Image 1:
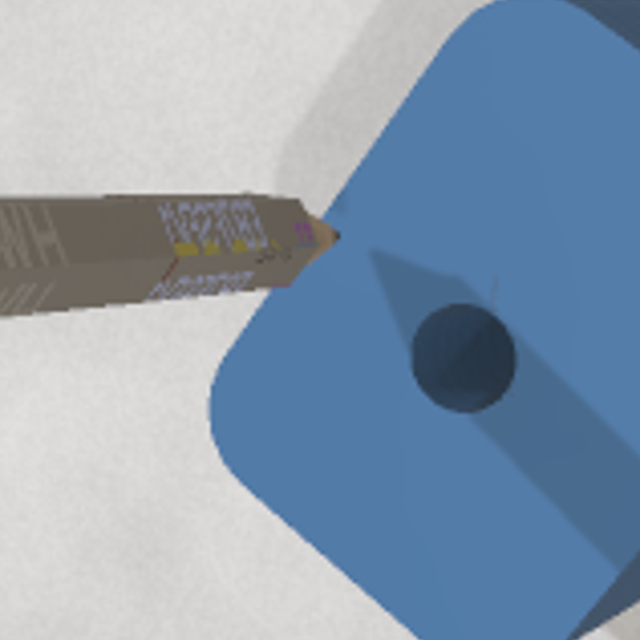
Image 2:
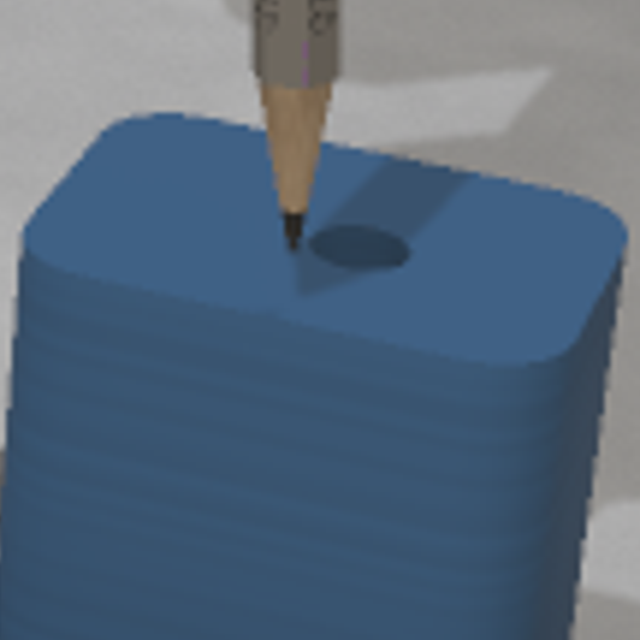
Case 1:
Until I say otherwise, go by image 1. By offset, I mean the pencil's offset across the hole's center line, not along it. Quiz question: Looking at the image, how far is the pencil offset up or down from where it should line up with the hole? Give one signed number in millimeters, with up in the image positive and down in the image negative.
+12 mm

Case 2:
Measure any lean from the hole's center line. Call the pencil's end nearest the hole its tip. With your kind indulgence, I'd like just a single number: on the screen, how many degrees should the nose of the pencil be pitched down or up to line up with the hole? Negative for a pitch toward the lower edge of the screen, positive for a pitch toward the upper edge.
+2°

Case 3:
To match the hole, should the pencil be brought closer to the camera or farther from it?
Closer

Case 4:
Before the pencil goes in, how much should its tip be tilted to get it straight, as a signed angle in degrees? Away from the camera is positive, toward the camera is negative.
-6°

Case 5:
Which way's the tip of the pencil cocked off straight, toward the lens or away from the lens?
Away

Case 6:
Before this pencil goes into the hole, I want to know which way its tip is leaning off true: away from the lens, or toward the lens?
Away from the lens
